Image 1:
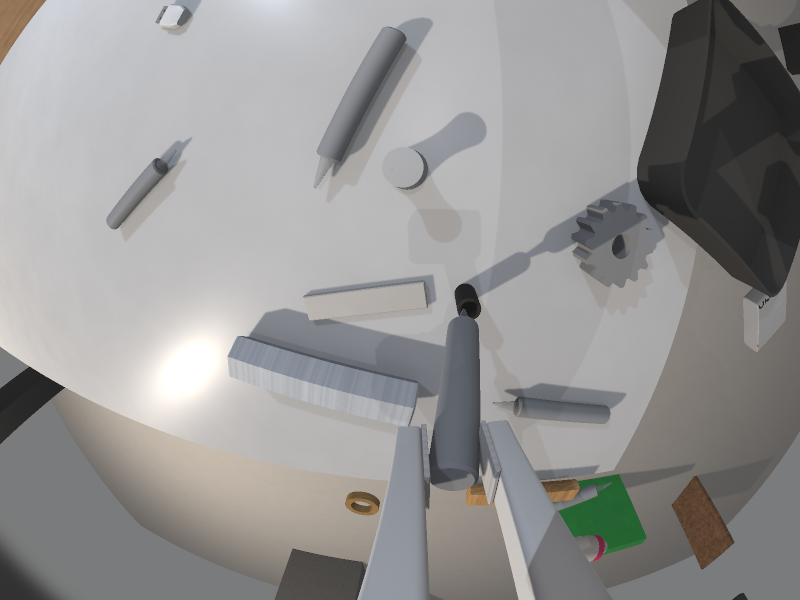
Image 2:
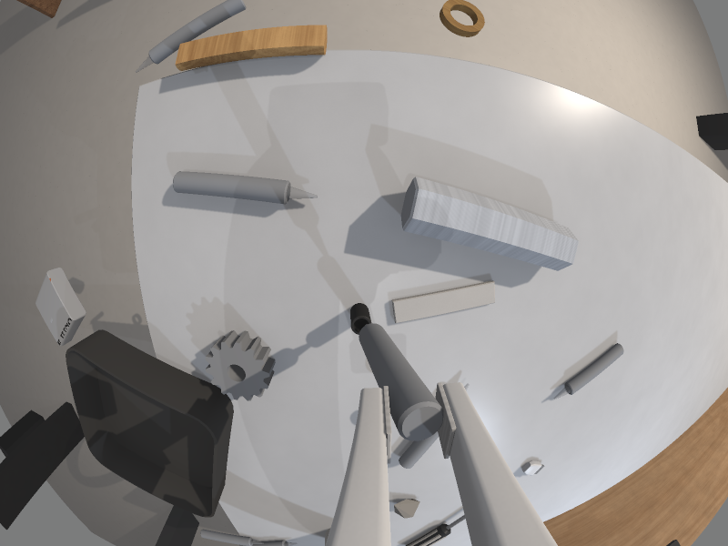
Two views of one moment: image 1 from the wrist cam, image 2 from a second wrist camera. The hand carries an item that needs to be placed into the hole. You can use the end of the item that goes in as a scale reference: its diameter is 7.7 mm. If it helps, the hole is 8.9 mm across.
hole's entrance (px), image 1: [469, 309]
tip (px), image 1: [463, 310]
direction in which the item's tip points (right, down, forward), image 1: [0.19, -0.44, 0.87]
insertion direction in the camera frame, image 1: [0.10, -0.36, 0.93]
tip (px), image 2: [366, 325]
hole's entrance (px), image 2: [361, 325]
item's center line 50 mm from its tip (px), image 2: [387, 362]
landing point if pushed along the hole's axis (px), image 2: [366, 325]
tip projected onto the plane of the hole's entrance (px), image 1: [463, 309]

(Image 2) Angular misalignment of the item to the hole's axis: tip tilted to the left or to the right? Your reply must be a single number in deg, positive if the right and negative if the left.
-6

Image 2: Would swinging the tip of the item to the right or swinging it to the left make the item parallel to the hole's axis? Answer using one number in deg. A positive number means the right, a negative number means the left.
6

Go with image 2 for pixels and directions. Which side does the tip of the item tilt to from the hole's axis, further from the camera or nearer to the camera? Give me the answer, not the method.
further

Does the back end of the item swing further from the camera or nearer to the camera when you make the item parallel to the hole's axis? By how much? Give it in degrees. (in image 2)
further, 5°

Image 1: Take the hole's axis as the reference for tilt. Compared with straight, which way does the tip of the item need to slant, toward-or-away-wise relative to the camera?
Away from the camera

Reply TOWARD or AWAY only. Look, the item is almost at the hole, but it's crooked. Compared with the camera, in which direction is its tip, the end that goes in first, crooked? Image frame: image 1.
TOWARD

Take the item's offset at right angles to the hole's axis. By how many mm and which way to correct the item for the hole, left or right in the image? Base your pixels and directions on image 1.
3 mm right

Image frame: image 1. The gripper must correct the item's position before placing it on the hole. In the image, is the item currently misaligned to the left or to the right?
To the left
